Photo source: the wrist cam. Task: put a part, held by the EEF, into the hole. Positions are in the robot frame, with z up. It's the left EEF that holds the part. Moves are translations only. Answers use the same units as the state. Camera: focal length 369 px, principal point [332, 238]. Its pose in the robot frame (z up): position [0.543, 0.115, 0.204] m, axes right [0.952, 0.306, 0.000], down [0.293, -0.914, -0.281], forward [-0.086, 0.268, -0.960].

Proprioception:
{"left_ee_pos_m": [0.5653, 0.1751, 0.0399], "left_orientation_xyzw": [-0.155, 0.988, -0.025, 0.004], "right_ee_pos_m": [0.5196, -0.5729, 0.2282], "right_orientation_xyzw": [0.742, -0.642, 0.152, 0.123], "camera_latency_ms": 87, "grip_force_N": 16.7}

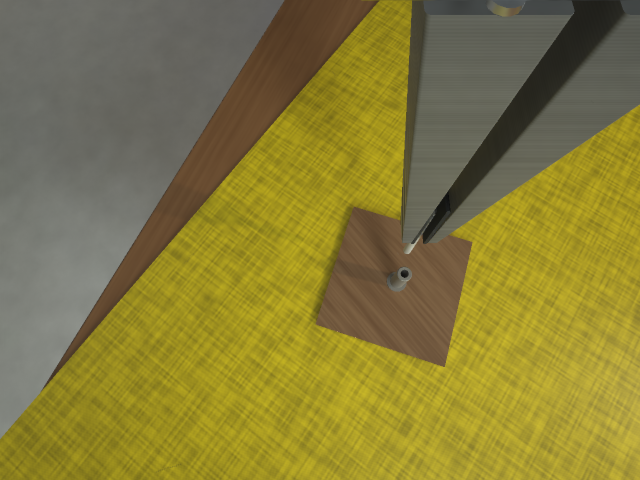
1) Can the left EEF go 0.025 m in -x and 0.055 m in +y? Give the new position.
[0.5403, 0.2301, 0.0399]
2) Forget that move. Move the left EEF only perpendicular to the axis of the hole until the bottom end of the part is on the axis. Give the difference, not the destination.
[0.0035, -0.0099, 0.0000]
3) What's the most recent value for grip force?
16.7 N
